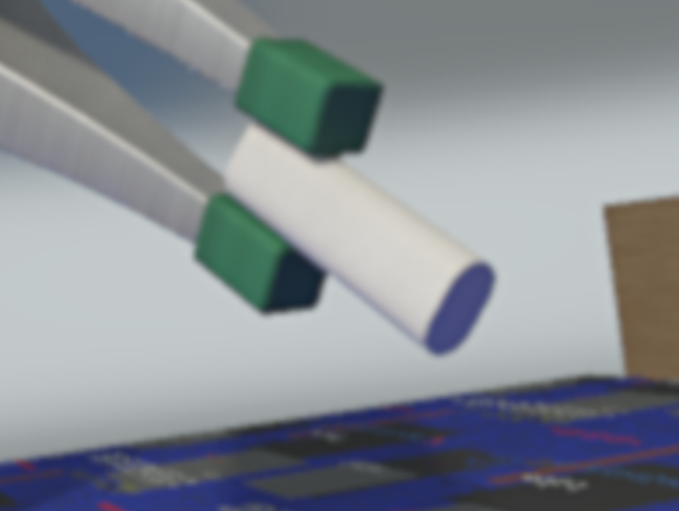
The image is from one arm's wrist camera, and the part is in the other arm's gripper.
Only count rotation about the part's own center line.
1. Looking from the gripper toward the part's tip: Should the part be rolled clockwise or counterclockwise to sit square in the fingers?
clockwise
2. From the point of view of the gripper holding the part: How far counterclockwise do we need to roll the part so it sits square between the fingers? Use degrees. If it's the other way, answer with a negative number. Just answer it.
-16
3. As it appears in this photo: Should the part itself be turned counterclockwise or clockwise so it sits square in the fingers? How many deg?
counterclockwise, 16 degrees
